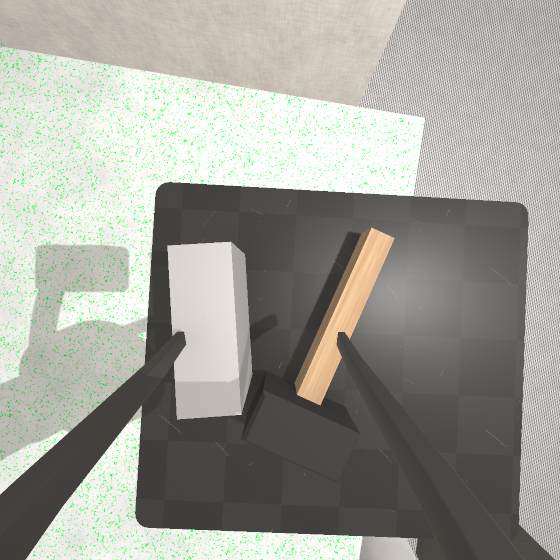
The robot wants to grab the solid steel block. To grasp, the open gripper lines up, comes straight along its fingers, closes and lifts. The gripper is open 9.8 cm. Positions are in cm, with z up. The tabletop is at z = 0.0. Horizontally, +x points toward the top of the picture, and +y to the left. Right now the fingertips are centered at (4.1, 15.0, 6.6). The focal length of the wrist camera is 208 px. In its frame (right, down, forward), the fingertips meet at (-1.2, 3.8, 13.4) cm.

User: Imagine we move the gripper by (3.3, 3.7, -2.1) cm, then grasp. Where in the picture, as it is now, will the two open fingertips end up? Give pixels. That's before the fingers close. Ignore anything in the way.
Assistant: (148, 285) and (280, 286)

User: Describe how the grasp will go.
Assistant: It swings in the fingers, since they grip too far from its center of mass.

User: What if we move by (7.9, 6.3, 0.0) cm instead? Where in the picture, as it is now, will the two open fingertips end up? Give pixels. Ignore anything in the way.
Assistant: (88, 214) and (240, 216)

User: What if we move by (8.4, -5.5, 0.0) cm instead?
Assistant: (270, 209) and (419, 210)

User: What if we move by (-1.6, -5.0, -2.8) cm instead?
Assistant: (265, 348) and (389, 349)
